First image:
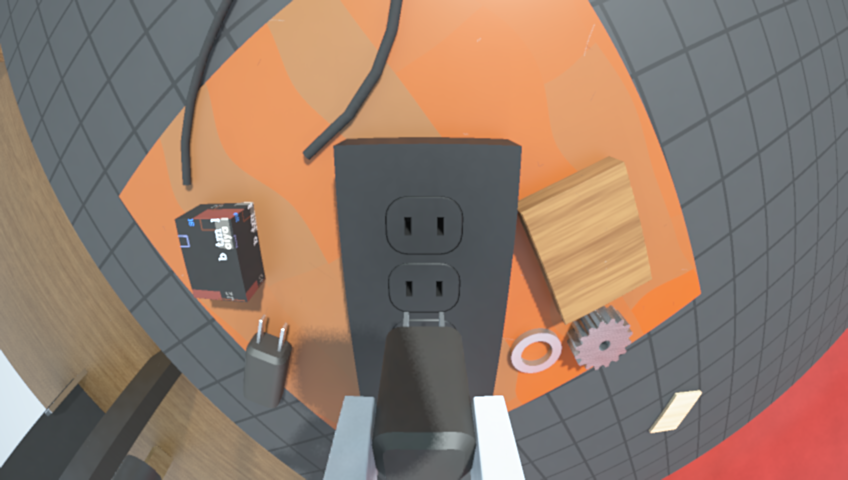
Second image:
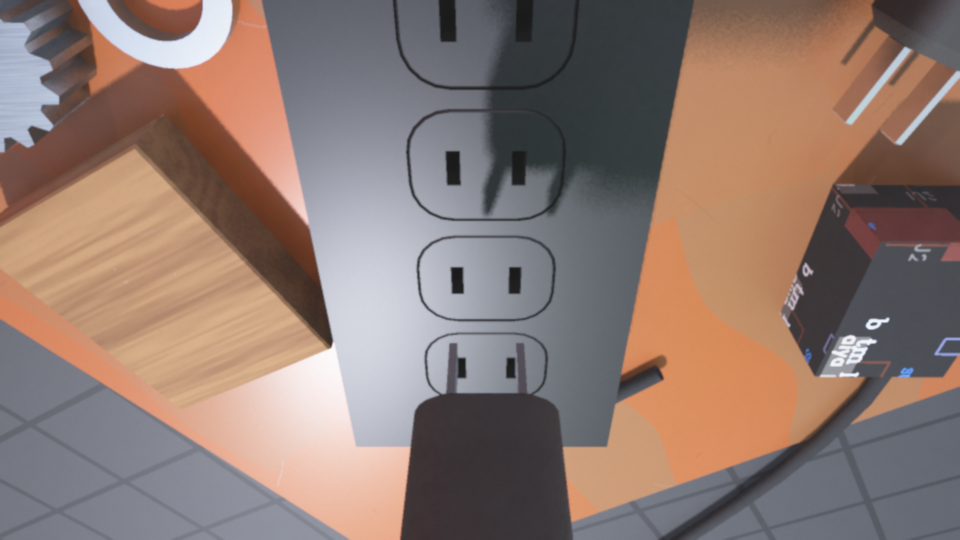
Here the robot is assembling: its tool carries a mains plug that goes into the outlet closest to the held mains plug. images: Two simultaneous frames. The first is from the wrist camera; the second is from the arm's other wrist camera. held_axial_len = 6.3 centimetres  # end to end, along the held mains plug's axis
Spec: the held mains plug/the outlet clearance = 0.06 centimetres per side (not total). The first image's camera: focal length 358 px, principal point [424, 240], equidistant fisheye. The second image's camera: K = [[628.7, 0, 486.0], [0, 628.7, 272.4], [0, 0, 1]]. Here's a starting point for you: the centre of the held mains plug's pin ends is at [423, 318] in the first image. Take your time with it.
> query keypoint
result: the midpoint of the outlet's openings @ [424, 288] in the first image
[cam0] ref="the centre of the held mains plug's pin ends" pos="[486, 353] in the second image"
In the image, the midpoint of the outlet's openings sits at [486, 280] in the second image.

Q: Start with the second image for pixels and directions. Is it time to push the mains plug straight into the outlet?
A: Yes. It's lined up and straight, so push it straight in.
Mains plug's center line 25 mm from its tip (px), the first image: [423, 364]
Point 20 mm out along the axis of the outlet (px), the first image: [424, 315]
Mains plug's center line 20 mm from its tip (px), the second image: [486, 438]
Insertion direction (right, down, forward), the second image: [0.00, -0.62, 0.78]
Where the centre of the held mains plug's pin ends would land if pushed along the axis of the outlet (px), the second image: [486, 280]
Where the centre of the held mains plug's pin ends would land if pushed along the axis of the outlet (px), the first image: [423, 288]
